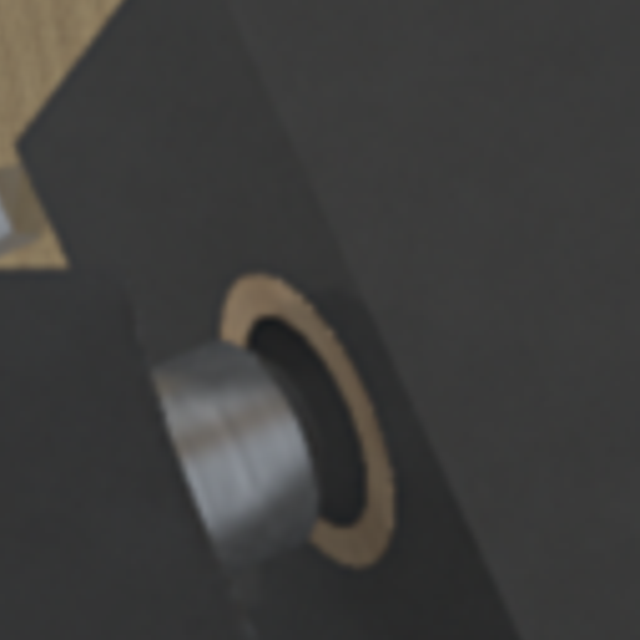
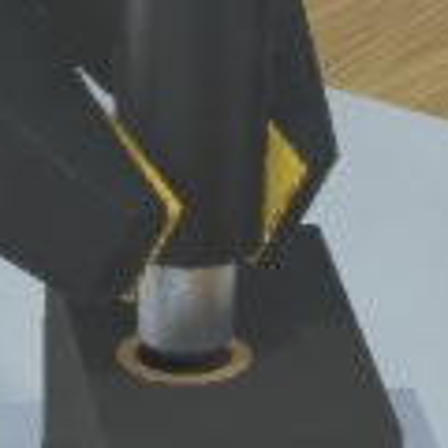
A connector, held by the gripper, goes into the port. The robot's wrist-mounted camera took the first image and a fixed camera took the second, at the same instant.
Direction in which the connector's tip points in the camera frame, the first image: [0.87, -0.38, 0.31]
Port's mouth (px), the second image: (184, 355)
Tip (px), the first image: (285, 430)
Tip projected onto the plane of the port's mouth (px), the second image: (184, 355)
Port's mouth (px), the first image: (304, 422)
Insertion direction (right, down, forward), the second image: [-0.09, 0.91, 0.41]
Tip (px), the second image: (184, 345)
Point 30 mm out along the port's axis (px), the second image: (190, 119)
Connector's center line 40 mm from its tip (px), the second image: (193, 30)
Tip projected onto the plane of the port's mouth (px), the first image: (304, 422)
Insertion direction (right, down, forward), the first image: [0.87, -0.39, 0.31]
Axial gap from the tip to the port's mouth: 1 mm
